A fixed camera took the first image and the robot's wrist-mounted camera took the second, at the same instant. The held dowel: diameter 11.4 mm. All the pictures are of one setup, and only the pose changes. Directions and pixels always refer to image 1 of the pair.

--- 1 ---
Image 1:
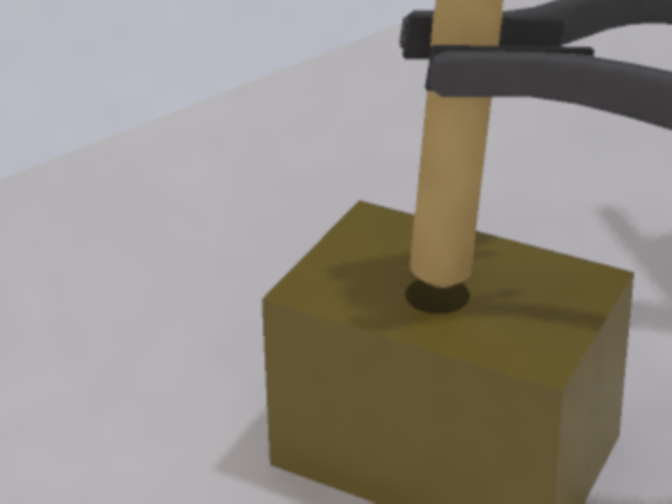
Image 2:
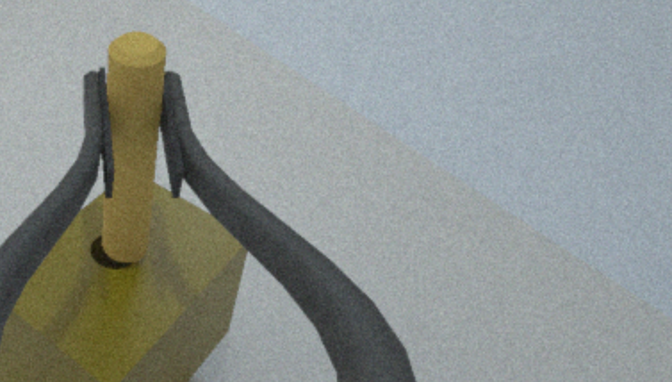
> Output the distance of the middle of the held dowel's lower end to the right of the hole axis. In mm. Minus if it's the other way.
0
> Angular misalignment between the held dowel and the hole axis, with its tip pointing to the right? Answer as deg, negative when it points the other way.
-4
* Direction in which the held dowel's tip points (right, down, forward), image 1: [-0.06, 0.89, 0.45]

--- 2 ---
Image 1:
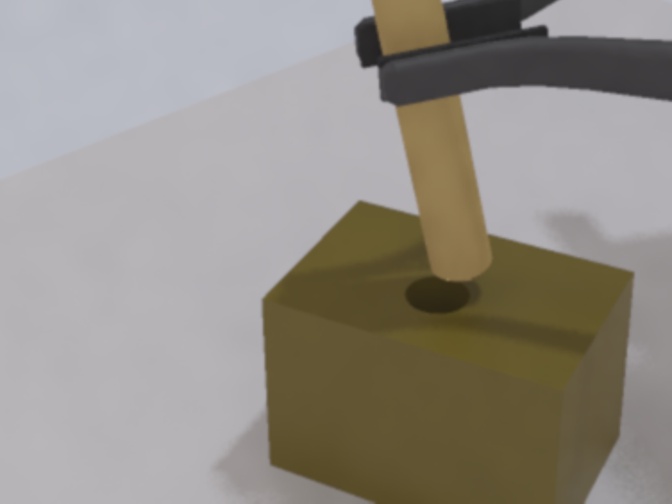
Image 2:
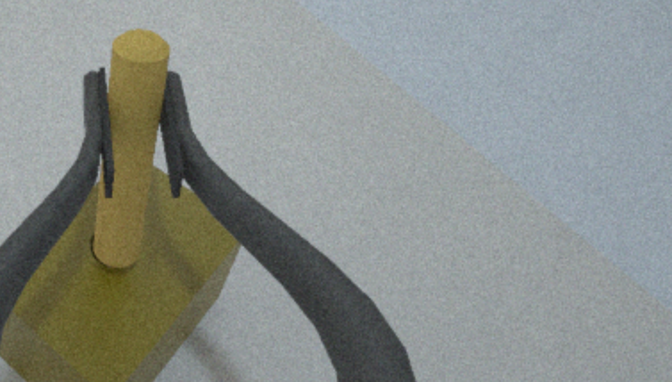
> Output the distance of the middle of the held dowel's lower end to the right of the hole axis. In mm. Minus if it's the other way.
5
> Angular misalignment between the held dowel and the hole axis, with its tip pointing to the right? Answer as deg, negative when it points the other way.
11
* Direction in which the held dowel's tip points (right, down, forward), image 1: [0.21, 0.86, 0.47]

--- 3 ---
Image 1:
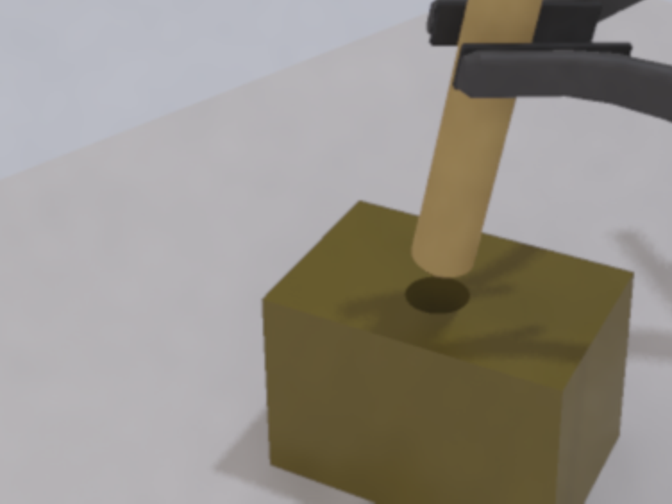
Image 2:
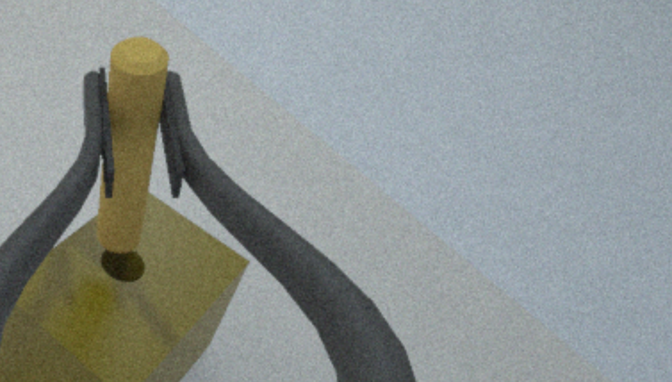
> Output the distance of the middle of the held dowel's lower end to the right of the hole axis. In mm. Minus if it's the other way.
1
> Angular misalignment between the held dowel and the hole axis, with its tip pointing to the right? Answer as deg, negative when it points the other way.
-10
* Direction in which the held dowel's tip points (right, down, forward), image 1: [-0.15, 0.83, 0.54]

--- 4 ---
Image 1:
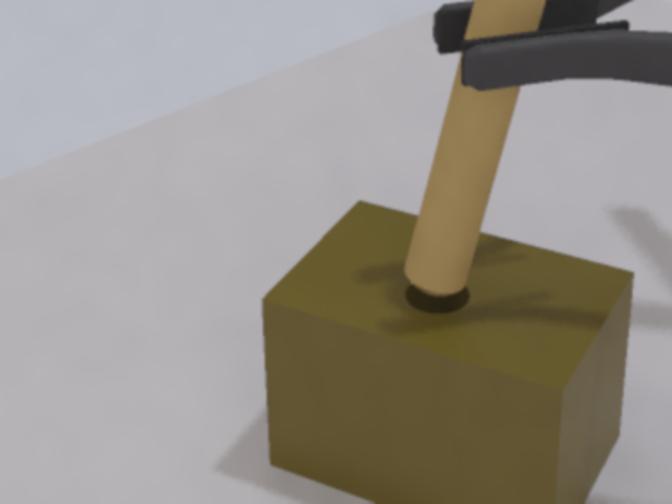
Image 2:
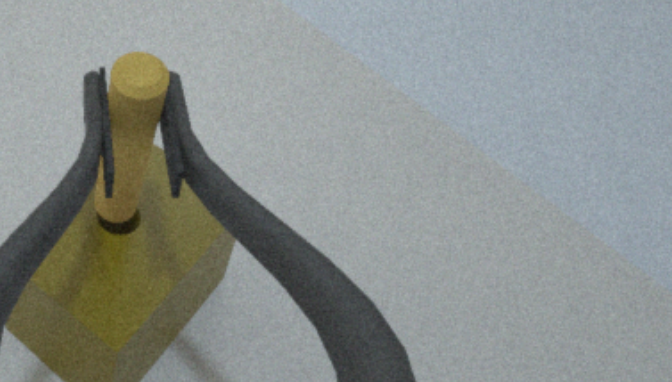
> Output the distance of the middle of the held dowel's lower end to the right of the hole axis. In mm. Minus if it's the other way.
-1
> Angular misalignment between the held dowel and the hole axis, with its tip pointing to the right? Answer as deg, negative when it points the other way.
-13
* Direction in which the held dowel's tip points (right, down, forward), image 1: [-0.21, 0.90, 0.38]

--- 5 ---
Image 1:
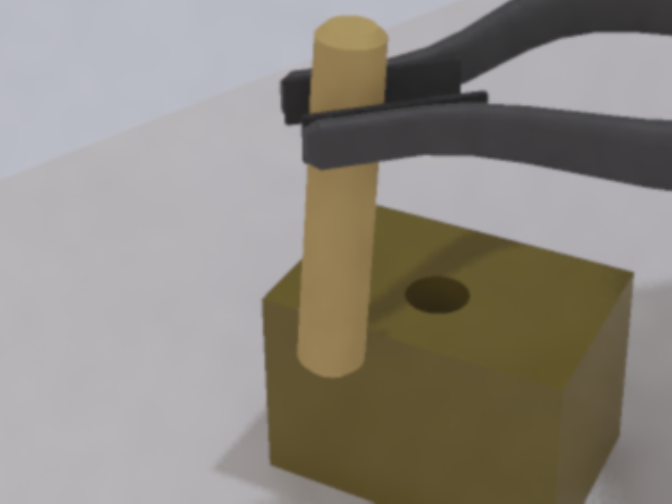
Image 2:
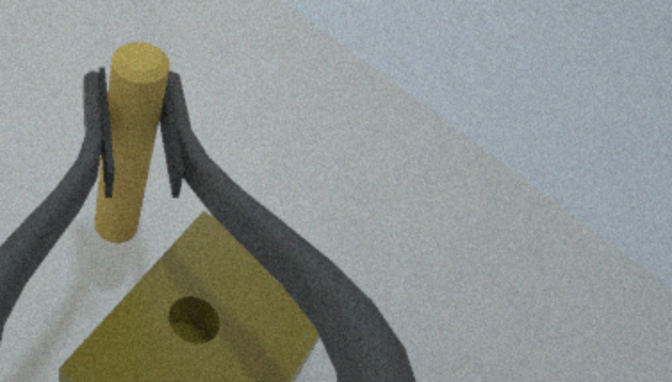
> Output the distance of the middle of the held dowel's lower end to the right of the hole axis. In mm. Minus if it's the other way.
-19
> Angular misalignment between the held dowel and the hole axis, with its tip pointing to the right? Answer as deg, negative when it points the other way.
-4
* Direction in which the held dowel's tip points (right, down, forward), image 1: [-0.06, 0.91, 0.42]

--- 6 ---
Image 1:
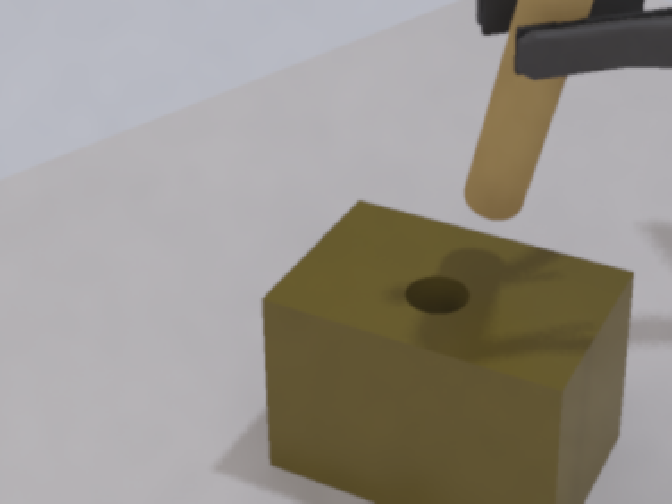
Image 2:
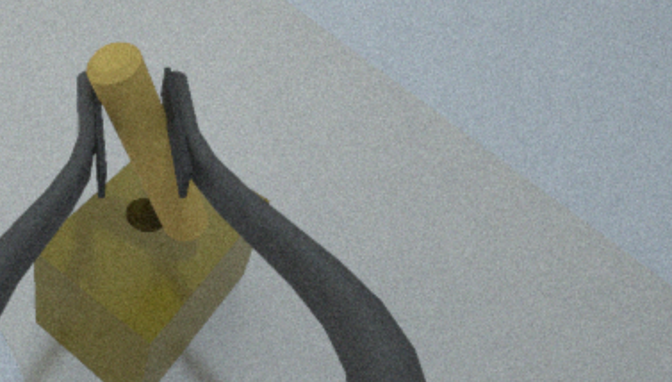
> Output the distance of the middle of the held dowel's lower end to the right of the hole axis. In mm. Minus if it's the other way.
10
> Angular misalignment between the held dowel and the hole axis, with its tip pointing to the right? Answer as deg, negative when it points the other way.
-9
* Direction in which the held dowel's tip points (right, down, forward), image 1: [-0.12, 0.68, 0.73]
